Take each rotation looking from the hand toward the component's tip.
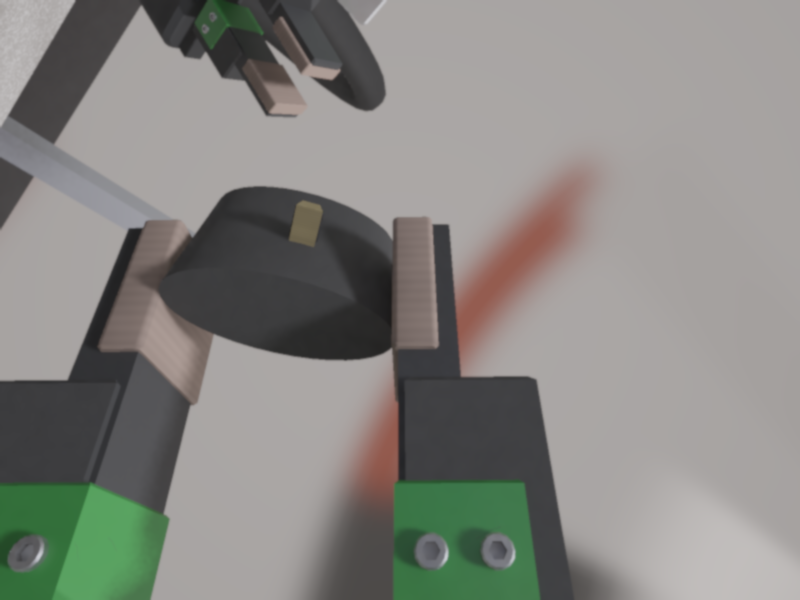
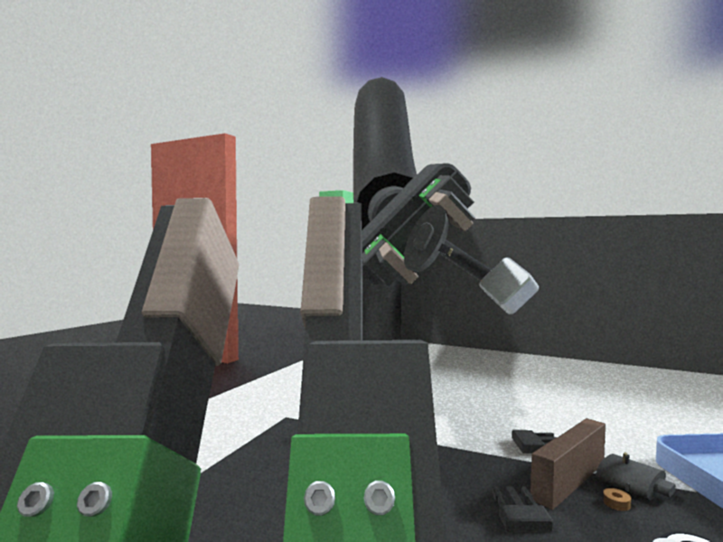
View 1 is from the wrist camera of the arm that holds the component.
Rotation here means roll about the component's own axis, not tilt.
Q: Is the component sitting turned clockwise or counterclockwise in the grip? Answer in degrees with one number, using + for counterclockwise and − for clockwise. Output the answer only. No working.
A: -19
